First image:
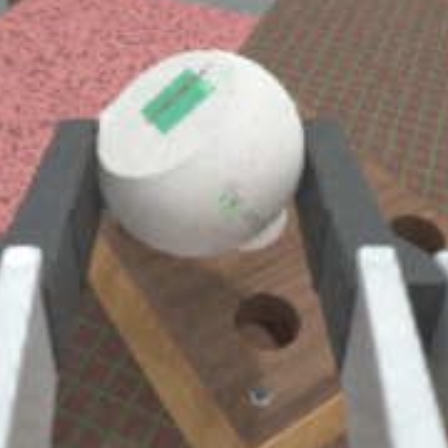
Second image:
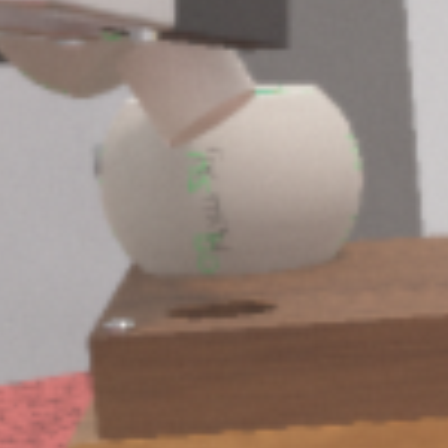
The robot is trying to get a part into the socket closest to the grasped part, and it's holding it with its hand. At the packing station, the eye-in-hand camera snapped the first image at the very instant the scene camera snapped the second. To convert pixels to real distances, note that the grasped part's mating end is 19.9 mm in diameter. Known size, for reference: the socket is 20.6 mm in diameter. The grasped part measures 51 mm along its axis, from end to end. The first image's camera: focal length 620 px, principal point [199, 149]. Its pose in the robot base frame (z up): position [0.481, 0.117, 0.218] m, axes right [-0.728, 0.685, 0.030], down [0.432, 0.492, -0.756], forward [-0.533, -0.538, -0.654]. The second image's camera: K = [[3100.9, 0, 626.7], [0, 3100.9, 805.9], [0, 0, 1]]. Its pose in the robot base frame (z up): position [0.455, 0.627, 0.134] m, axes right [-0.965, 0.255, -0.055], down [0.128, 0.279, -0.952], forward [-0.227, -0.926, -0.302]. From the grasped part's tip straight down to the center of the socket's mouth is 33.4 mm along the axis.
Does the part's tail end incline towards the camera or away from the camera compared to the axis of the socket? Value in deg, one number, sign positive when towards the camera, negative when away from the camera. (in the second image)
-15
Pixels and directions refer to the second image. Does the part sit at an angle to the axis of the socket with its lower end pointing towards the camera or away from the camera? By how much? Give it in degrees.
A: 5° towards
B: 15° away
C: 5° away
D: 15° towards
D
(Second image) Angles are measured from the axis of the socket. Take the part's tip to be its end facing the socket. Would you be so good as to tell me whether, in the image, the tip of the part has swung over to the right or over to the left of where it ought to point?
It has swung 28° over to the right.
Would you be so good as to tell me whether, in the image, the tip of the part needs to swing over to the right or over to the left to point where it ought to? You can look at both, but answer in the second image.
It needs to swing 28° over to the left.
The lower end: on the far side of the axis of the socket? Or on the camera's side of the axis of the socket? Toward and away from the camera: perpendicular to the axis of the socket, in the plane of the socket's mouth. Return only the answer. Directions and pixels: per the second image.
Far side
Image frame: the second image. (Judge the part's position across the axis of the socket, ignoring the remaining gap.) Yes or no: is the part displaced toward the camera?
No
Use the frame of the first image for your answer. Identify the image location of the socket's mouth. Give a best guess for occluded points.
[267, 320]
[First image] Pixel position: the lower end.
[256, 221]
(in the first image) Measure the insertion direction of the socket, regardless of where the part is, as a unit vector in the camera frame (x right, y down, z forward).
[-0.03, 0.76, 0.65]
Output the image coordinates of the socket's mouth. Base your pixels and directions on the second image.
[222, 309]
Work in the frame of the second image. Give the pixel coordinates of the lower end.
[213, 118]
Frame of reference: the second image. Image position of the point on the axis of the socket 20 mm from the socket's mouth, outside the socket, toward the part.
[212, 200]
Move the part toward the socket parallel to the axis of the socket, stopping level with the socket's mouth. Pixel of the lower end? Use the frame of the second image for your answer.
[230, 300]
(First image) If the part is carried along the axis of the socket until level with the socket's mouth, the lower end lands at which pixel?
[246, 291]
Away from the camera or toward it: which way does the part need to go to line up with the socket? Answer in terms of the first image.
toward
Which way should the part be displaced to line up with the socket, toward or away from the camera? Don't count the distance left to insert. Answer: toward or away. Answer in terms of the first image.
toward
